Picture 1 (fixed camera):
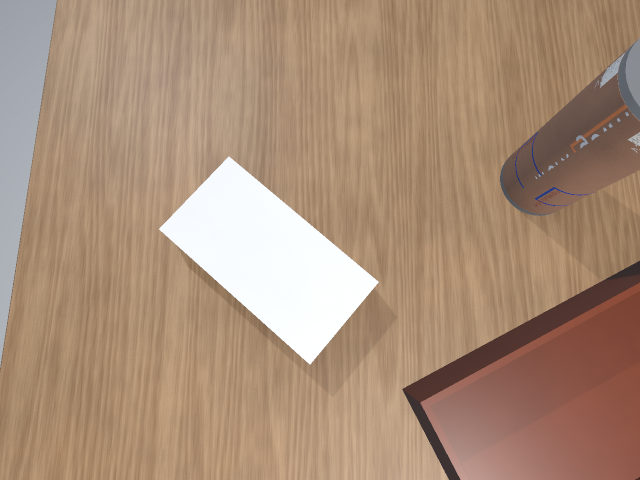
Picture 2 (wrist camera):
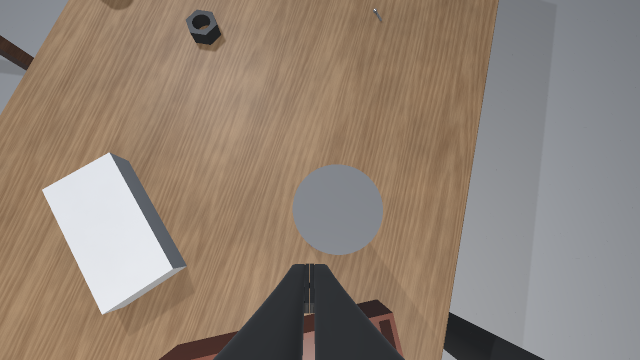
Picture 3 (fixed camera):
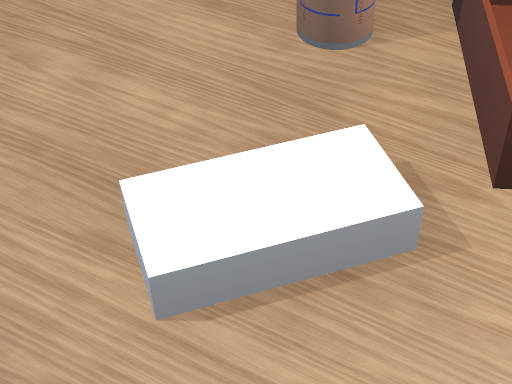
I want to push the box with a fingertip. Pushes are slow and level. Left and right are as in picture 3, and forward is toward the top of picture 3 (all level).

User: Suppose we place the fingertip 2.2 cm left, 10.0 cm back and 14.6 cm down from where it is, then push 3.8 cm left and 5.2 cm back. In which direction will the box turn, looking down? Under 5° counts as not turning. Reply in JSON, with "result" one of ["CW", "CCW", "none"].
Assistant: {"result": "CW"}
